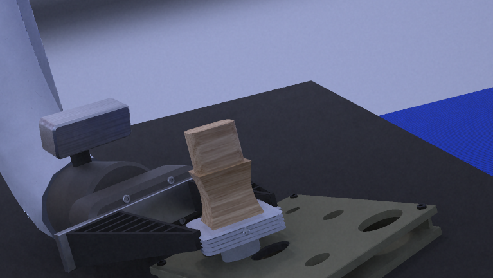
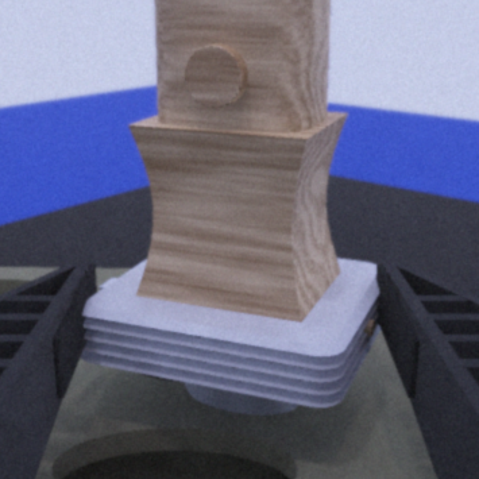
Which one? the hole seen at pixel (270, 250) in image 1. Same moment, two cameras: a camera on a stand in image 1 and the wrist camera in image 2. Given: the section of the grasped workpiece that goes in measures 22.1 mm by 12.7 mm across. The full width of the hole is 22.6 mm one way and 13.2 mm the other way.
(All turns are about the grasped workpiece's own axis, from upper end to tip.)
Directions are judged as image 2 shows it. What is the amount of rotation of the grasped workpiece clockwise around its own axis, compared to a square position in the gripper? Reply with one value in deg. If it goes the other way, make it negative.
22
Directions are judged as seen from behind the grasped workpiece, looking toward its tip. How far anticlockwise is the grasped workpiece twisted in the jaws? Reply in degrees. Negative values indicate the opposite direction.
-22
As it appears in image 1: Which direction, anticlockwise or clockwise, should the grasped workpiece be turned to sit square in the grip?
Anticlockwise
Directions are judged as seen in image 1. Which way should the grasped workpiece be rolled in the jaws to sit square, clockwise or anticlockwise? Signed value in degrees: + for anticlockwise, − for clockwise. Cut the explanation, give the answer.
22
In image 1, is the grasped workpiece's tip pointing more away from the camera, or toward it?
Away
